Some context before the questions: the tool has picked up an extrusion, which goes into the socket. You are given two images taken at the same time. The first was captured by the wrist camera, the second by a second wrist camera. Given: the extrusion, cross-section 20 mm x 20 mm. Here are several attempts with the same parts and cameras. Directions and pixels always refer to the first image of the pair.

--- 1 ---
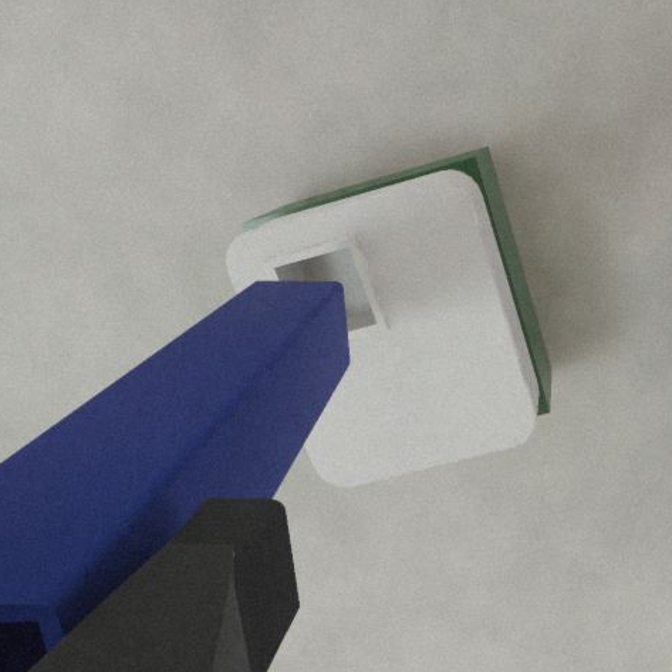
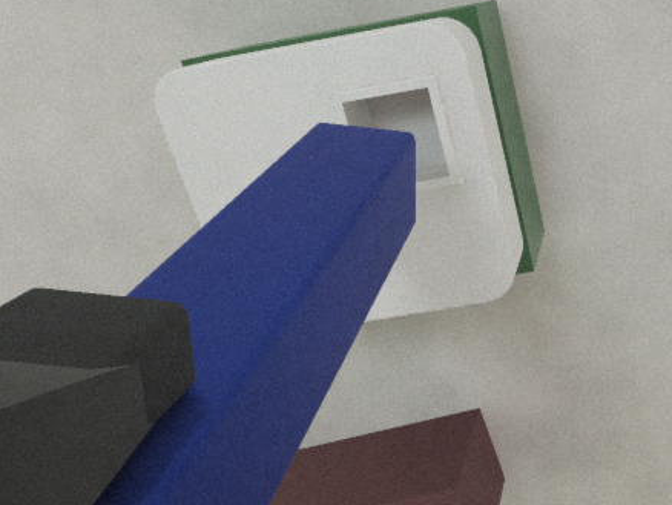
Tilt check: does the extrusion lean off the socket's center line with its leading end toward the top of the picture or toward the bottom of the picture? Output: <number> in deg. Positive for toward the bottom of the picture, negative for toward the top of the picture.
1.4
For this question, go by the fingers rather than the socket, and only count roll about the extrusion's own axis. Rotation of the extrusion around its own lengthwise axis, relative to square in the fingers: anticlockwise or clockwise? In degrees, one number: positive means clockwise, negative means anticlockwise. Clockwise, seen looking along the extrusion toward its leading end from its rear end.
-0.1
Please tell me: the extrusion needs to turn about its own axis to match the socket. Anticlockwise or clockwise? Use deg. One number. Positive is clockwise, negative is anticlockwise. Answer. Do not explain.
-16.1
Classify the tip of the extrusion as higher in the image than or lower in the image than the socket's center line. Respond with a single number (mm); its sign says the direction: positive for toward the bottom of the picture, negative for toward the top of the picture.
-0.1
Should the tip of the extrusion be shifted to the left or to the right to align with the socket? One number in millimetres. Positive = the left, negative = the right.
2.2
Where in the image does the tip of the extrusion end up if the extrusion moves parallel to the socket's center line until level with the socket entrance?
[334, 296]
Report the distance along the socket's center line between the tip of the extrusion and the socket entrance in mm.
29.6 mm

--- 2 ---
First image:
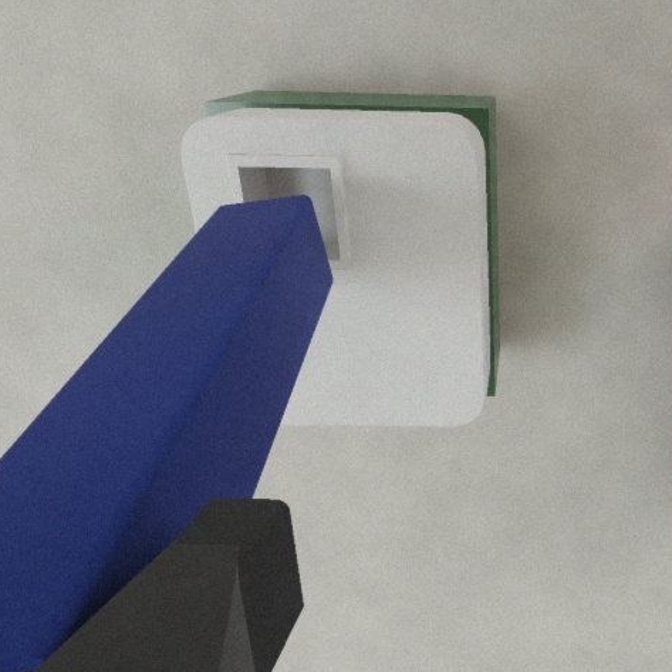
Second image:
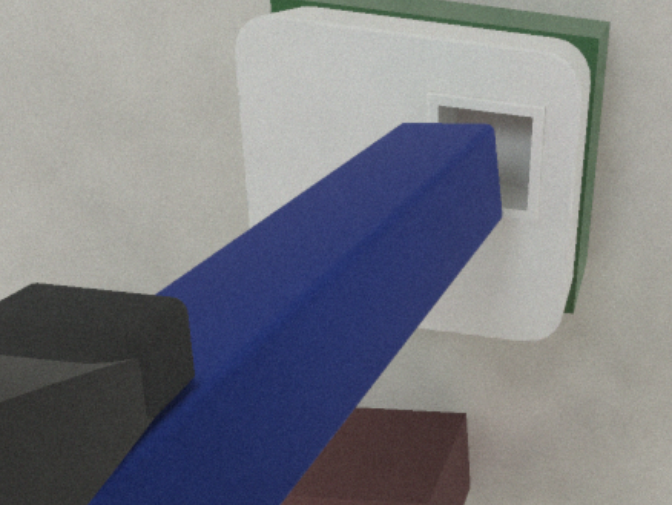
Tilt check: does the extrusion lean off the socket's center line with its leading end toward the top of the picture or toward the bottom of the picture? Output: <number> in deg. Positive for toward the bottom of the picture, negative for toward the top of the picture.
-5.2
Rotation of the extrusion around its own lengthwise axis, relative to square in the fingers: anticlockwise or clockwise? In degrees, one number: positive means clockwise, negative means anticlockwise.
-7.0
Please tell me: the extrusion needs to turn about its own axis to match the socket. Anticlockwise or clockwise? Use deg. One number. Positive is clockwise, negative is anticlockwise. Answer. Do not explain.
7.4
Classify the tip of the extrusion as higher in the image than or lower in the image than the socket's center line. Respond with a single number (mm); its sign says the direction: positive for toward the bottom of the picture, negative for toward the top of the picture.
4.0
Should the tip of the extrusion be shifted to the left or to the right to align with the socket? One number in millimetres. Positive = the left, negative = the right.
0.0
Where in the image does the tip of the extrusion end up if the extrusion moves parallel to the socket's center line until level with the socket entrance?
[293, 232]
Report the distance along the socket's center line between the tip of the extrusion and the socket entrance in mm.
14.3 mm

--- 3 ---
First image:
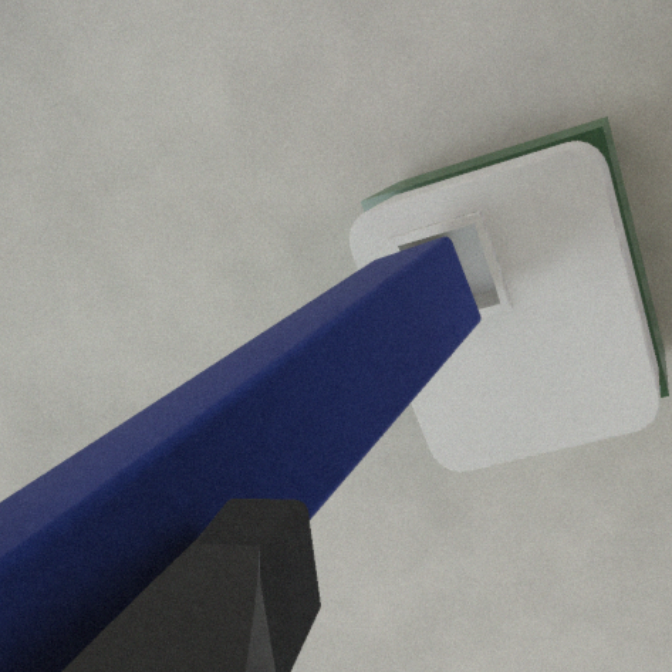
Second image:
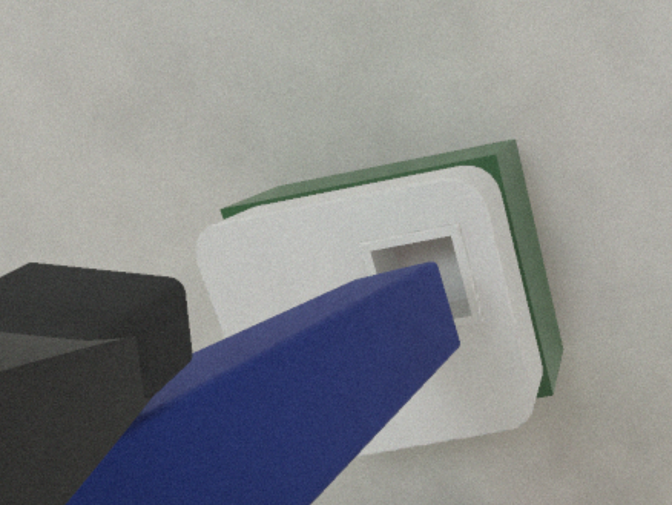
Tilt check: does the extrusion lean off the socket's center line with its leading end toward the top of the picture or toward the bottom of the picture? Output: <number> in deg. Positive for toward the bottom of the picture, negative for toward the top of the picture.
-1.6
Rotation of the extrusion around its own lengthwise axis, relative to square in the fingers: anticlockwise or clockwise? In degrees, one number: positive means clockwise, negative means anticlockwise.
-20.2
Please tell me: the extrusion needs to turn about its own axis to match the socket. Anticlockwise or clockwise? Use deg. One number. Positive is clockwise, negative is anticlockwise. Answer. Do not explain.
2.5
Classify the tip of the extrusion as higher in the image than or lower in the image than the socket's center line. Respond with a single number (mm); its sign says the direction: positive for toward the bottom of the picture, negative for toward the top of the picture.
-2.2
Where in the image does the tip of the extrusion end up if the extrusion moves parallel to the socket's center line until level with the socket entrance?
[449, 266]
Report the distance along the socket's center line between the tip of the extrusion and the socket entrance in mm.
26.4 mm

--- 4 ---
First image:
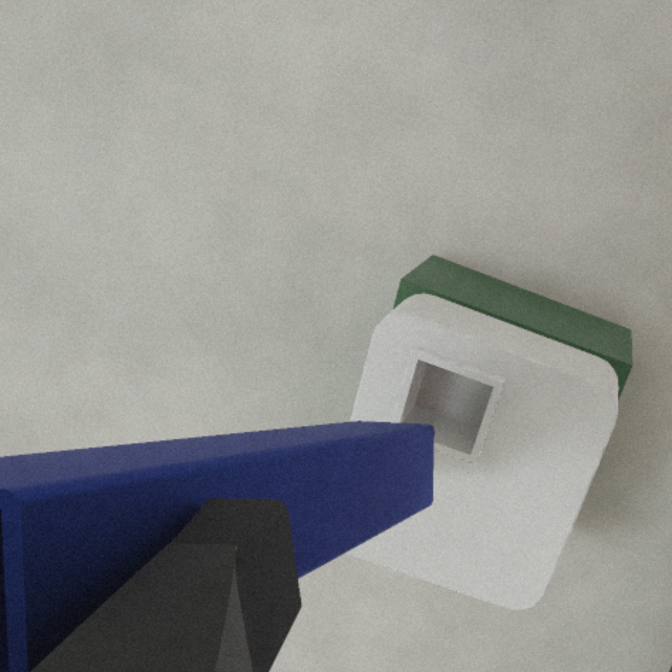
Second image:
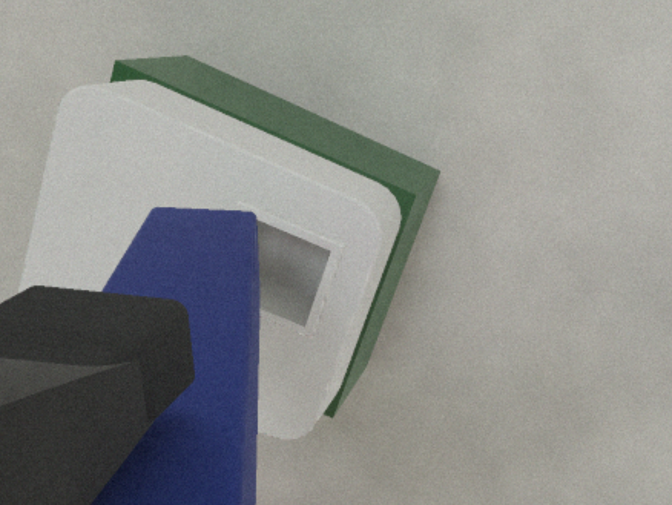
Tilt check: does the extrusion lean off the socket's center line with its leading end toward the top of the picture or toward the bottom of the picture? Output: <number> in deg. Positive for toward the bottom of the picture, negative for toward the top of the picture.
17.7
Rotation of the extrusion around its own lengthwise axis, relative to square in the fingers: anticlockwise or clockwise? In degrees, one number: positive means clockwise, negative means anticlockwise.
1.4
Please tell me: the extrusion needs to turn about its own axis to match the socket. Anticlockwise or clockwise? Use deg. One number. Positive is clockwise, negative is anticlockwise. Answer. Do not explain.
18.6
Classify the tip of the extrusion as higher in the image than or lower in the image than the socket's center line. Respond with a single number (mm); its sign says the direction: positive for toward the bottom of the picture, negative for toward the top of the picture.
6.3
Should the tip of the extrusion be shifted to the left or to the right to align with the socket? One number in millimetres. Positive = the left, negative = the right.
-8.6
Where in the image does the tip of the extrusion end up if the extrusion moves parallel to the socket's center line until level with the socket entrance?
[414, 430]
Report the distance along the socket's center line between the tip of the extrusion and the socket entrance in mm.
23.2 mm
